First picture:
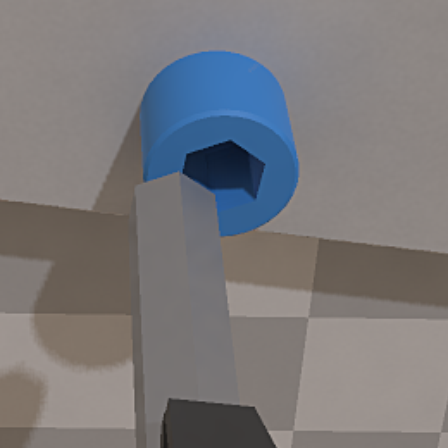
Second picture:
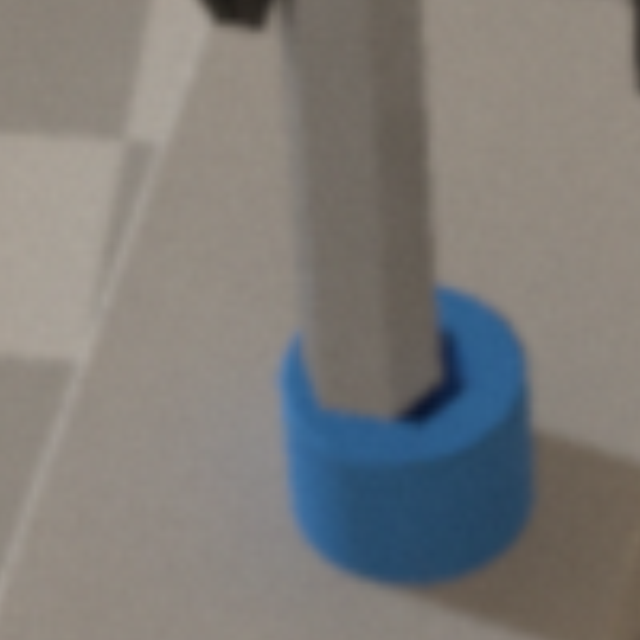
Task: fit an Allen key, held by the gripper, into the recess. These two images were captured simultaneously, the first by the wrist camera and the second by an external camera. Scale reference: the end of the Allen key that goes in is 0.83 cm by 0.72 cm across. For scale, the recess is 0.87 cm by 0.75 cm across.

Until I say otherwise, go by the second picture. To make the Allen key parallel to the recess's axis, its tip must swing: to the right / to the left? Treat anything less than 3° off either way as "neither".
neither
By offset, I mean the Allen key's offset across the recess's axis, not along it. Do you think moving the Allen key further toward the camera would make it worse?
Yes
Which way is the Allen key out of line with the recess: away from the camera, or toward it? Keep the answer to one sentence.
It is out of line toward the camera.
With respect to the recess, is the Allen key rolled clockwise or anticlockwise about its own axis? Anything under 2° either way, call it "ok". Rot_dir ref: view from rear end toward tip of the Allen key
ok
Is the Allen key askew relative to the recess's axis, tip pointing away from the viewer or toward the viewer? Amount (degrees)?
0°
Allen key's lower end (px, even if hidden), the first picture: (171, 205)
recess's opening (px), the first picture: (221, 177)
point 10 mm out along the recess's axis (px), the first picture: (230, 243)
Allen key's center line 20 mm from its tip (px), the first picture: (182, 360)
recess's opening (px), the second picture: (403, 372)
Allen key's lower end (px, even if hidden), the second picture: (371, 373)
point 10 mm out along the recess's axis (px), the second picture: (394, 260)
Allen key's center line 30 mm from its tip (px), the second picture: (350, 24)
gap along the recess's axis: 0.58 cm
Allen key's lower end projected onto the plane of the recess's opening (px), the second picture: (376, 436)
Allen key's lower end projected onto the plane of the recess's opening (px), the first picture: (168, 168)
